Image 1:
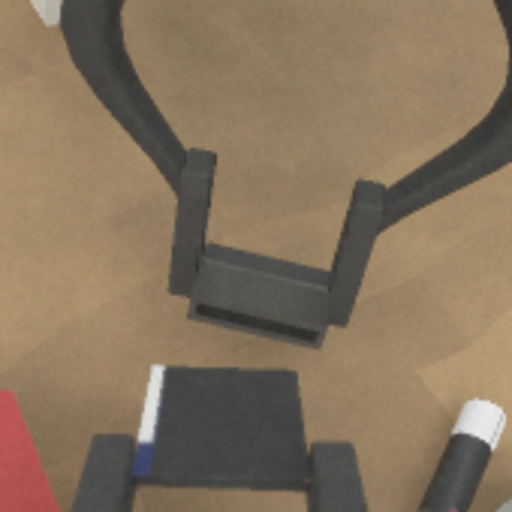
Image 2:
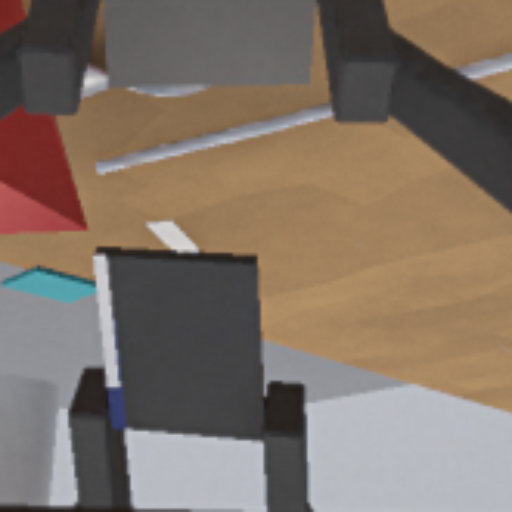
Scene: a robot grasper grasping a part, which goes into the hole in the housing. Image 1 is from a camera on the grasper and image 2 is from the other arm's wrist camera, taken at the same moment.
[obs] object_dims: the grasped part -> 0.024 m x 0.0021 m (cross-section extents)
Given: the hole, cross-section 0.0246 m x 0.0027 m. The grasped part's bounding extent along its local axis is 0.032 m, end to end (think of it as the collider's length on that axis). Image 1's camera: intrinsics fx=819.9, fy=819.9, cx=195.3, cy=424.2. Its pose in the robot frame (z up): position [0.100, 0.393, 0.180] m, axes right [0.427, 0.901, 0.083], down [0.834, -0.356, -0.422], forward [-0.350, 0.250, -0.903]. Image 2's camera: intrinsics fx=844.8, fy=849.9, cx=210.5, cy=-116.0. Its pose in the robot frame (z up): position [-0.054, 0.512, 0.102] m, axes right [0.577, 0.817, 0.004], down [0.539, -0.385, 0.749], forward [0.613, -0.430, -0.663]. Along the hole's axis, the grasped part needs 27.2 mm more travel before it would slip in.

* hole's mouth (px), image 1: (256, 323)
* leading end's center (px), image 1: (224, 372)
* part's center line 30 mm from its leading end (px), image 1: (221, 475)
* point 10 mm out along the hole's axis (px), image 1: (252, 351)
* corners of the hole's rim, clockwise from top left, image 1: (197, 302), (318, 331), (314, 342), (194, 314)
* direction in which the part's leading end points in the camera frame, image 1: [0.05, -0.52, 0.85]
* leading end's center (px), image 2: (174, 254)
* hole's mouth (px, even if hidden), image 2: (208, 72)
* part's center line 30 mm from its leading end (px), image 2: (187, 419)
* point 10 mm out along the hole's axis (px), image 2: (207, 130)
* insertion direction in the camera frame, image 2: [0.02, -0.91, -0.41]
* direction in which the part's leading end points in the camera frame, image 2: [-0.06, -0.96, -0.26]
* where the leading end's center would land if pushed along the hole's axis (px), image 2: (175, 102)
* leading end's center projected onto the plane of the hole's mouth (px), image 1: (240, 290)
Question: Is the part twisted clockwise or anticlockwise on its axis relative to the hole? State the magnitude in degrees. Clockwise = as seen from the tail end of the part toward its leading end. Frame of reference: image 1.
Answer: anticlockwise, 11°
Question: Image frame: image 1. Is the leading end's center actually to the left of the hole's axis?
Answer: yes
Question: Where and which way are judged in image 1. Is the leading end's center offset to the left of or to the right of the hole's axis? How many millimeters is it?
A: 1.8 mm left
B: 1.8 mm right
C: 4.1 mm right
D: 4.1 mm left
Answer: D
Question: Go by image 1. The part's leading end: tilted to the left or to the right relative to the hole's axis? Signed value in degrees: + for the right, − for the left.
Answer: -5
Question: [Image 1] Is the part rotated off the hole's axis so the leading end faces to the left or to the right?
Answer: left
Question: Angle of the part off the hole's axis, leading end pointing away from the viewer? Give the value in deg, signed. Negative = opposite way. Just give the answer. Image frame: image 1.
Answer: 9
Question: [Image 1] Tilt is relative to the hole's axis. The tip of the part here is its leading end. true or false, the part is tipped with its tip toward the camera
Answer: false
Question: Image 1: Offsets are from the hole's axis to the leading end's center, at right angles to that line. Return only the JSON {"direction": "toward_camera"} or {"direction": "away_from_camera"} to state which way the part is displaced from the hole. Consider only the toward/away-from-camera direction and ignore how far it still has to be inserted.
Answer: {"direction": "toward_camera"}
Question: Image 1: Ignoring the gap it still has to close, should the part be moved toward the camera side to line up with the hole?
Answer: No
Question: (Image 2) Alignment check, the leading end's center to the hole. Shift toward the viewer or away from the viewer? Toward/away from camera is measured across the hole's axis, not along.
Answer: away
